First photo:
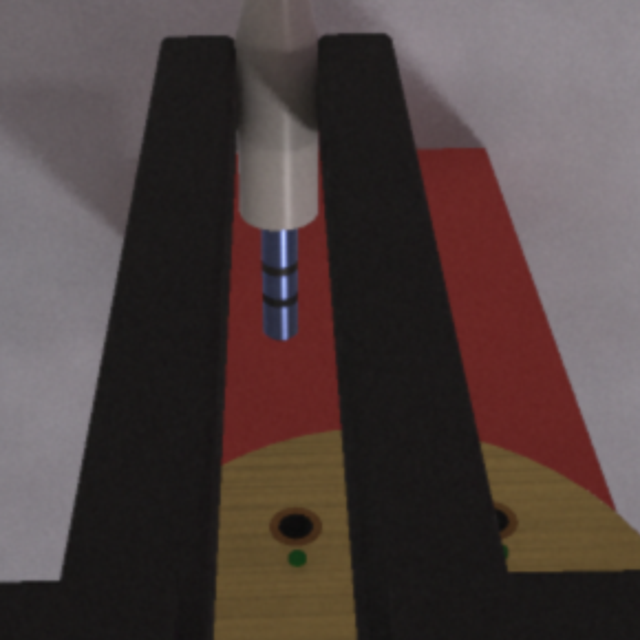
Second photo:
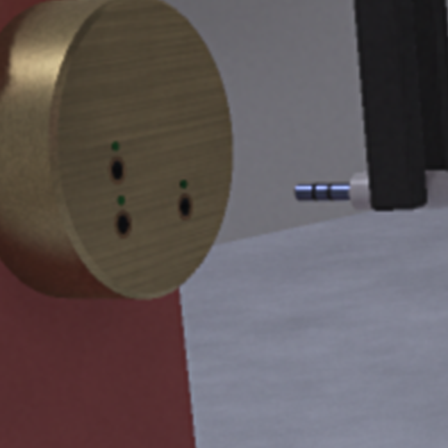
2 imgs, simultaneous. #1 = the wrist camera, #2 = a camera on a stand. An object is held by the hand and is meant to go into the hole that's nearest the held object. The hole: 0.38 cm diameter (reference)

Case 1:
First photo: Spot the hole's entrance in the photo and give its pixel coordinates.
(295, 526)

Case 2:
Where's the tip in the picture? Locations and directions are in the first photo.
(280, 333)

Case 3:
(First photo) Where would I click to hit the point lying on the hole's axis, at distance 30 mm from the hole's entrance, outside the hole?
(293, 288)

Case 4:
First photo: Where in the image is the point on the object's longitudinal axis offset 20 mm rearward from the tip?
(278, 153)

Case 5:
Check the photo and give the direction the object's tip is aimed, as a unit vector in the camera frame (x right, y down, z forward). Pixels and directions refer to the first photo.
[0.01, 0.94, 0.35]

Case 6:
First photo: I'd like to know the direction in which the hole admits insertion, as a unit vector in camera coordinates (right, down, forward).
[0.01, 0.94, 0.35]

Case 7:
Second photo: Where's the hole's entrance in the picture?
(185, 206)

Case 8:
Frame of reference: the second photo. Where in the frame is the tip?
(297, 192)

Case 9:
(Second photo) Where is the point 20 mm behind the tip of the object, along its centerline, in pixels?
(385, 190)

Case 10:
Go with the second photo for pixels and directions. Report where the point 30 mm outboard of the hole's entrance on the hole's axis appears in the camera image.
(311, 204)

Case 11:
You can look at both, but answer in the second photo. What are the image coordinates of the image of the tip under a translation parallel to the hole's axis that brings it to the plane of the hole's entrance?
(187, 195)

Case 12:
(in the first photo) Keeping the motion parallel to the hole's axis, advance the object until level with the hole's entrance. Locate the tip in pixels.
(283, 542)

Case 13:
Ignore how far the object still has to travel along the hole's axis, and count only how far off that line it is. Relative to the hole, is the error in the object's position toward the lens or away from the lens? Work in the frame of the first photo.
Toward the lens

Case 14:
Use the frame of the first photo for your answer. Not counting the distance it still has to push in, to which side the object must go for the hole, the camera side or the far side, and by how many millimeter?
To the far side, 2.3 mm.

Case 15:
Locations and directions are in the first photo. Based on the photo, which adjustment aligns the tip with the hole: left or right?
Right

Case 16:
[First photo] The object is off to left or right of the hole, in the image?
Left
